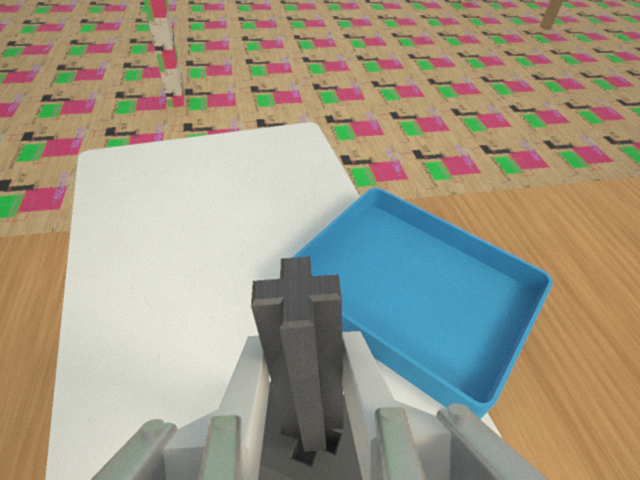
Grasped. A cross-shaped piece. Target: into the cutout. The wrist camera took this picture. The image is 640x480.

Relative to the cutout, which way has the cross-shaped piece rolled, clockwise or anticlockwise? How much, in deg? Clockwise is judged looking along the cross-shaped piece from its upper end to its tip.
Anticlockwise, 23 degrees
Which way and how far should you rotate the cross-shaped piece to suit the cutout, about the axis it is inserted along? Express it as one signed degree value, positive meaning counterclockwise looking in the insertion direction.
-23°
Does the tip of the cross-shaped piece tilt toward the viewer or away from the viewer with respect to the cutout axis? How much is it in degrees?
Toward, 2 degrees
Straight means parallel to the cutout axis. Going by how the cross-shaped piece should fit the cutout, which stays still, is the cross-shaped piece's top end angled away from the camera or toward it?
The top end is angled 2 degrees away from the camera.
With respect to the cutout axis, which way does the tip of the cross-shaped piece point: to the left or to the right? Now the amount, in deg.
Right, 6 degrees
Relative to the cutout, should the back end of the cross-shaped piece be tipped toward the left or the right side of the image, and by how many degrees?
Toward the right side, 6 degrees
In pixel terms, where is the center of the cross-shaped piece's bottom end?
(313,421)
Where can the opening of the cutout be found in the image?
(311,432)
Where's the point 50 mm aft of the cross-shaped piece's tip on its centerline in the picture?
(306,363)
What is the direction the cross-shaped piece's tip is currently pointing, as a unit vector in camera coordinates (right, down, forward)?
[0.04, 0.71, 0.70]
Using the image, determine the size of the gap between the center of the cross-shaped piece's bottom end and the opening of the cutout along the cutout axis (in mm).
9 mm
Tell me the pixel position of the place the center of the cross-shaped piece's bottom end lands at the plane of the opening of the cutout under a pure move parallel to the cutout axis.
(313,428)
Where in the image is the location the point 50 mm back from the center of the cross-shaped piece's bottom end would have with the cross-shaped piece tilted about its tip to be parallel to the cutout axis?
(320,368)
